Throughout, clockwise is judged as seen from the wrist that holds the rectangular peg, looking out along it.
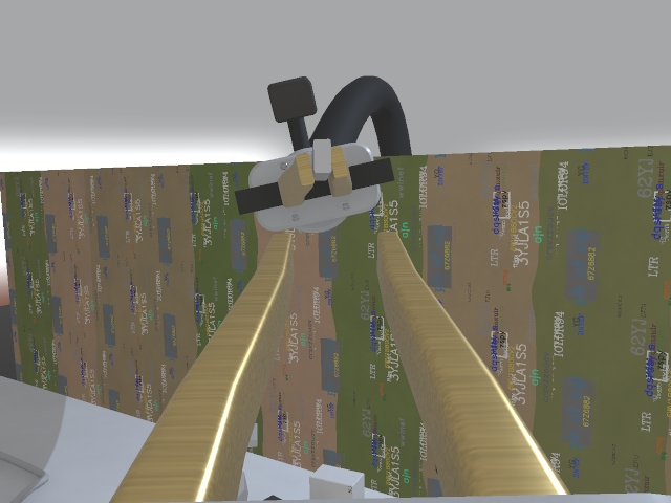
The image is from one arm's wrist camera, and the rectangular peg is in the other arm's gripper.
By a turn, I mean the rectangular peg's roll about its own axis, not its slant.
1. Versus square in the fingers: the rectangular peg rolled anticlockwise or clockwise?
Anticlockwise
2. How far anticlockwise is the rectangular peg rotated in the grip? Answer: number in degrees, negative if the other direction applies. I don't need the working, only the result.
11.2
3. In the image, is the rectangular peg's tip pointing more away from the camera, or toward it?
Toward
